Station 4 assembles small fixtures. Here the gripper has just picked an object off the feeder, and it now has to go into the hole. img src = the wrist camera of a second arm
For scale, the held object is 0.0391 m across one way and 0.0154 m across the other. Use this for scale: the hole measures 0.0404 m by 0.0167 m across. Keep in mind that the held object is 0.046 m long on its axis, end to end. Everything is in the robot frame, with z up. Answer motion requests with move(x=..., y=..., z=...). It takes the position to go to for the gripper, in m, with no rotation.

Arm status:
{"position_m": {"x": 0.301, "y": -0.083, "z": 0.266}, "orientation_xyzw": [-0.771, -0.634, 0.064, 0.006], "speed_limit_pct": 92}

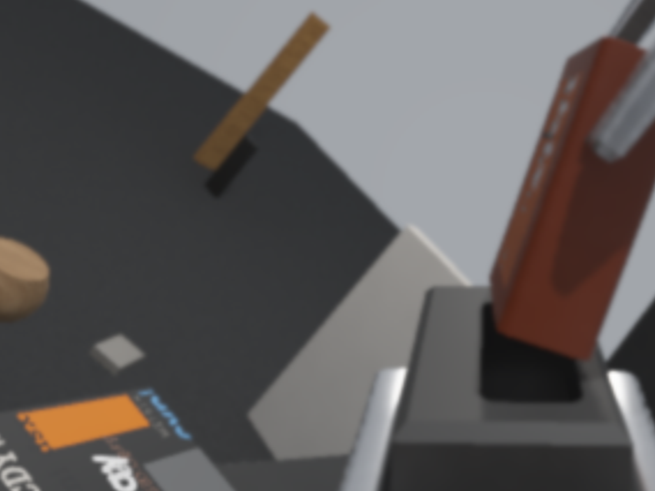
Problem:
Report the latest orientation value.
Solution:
[-0.771, -0.634, 0.064, 0.006]
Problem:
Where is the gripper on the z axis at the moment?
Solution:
0.266 m
